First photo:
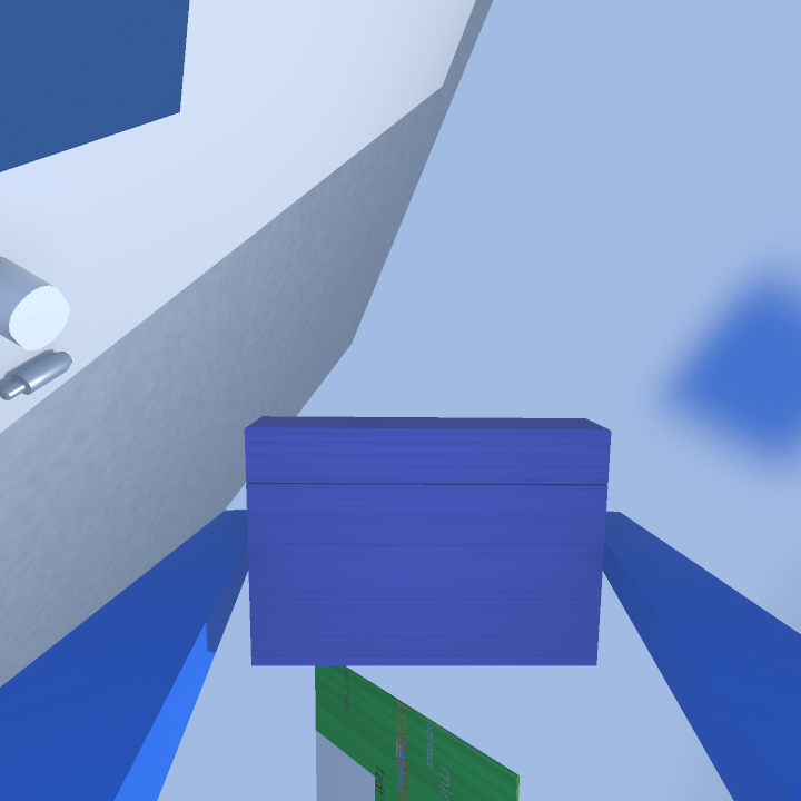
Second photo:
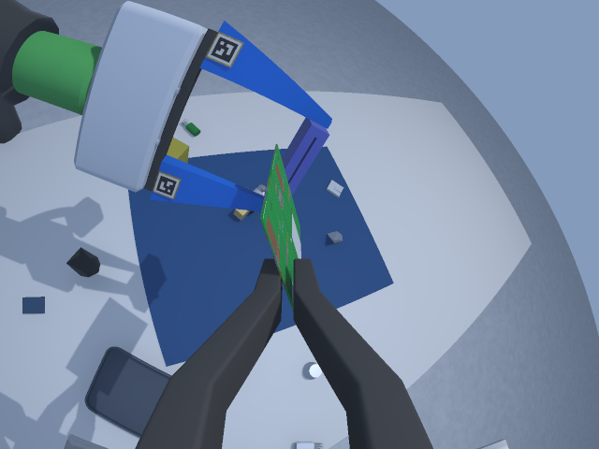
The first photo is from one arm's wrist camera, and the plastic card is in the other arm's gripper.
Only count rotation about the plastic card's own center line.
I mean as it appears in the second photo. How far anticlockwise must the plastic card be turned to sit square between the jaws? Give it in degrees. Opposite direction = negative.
-14
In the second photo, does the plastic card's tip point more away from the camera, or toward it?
Away
